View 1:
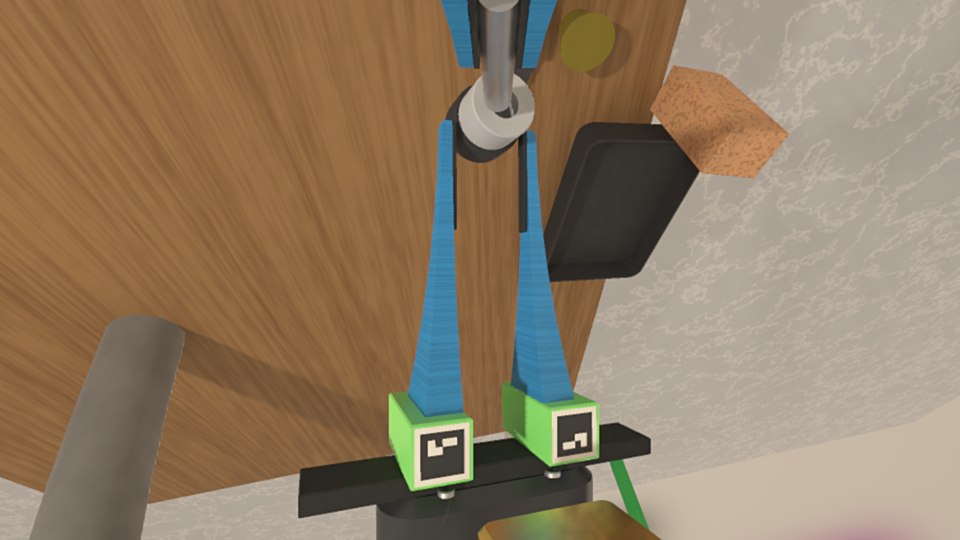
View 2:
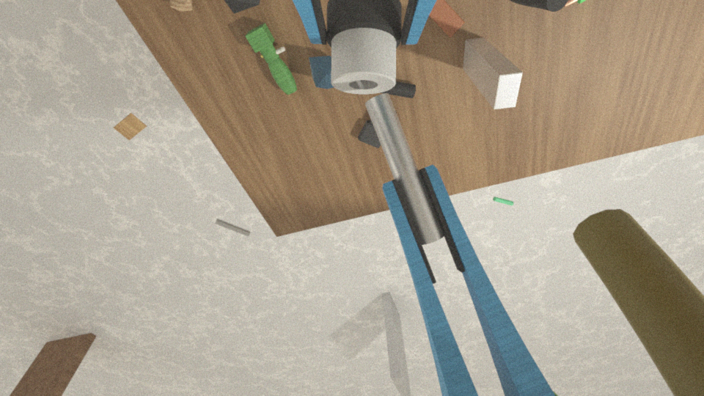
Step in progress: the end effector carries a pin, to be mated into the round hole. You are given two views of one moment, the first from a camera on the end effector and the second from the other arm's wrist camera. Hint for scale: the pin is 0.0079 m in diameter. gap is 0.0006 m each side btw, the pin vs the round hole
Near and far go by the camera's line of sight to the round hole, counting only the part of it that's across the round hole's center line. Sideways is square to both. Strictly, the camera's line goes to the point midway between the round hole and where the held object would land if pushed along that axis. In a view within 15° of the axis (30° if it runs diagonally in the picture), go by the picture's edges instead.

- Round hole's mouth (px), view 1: [504, 103]
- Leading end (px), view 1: [497, 97]
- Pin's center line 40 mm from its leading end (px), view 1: [498, 11]
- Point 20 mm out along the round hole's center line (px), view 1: [536, 72]
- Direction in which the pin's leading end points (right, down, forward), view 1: [0.01, 0.03, 1.00]
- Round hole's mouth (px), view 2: [363, 84]
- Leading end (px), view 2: [376, 99]
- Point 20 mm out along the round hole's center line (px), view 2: [362, 149]
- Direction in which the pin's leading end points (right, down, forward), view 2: [-0.36, -0.93, 0.00]
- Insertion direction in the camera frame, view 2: [0.01, -1.00, -0.01]
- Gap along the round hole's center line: 4.7 mm
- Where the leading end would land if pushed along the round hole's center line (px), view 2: [377, 84]
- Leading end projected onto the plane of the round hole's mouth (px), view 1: [491, 104]

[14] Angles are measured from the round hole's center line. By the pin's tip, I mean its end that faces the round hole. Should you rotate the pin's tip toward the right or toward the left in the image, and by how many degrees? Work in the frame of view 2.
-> Toward the right, 22°

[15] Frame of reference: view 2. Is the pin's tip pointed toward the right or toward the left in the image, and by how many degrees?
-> Toward the left, 22°

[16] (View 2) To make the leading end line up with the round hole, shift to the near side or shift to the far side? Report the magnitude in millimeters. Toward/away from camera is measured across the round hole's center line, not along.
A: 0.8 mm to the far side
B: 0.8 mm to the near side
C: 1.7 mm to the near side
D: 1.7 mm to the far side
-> A

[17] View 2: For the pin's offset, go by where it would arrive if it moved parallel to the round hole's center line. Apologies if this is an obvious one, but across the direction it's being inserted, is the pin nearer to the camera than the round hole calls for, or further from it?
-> nearer
